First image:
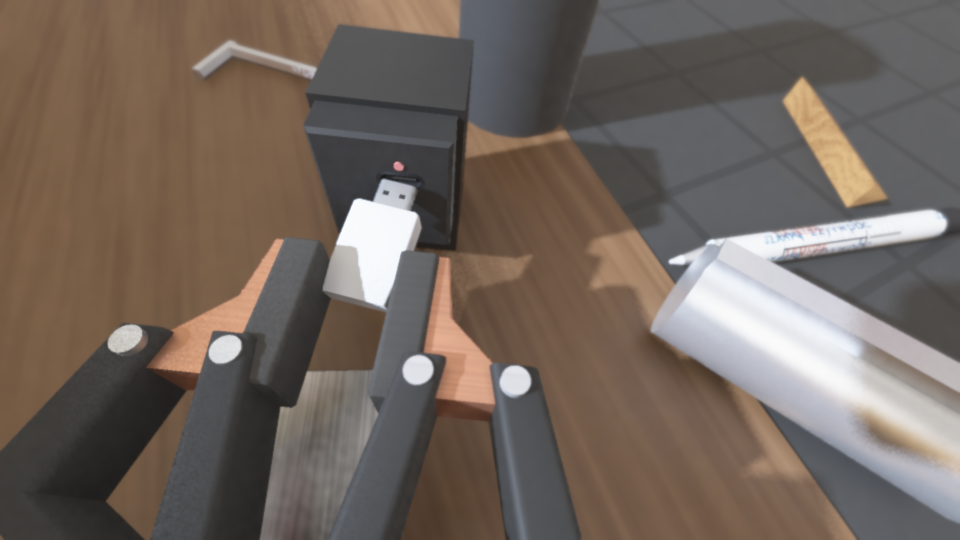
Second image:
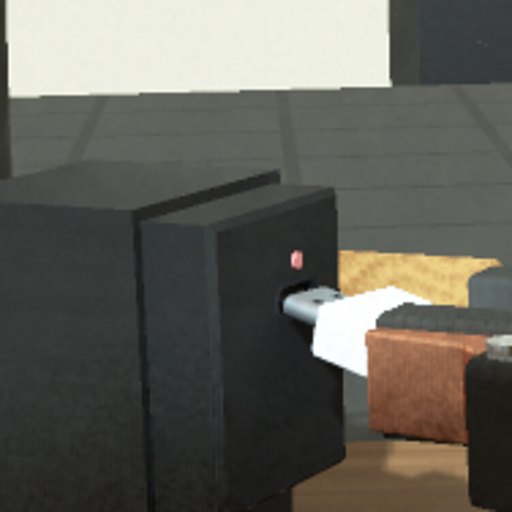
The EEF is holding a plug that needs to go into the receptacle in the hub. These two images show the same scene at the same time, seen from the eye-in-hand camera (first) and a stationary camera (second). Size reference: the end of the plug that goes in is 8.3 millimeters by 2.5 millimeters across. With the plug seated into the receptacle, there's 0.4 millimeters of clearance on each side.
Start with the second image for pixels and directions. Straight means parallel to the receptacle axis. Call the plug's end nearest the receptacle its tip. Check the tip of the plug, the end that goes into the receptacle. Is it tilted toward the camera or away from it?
Away from it
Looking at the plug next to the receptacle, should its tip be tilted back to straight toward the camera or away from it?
Its tip should be tilted back toward the camera.
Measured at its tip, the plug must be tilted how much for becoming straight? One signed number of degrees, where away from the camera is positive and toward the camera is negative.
-7°
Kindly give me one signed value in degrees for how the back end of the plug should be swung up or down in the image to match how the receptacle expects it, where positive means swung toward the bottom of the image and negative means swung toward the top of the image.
-15°
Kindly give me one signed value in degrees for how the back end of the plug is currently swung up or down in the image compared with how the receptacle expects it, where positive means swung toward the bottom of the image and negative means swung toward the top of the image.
+15°
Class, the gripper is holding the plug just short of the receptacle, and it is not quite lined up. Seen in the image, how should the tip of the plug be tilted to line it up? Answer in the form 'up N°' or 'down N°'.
down 15°
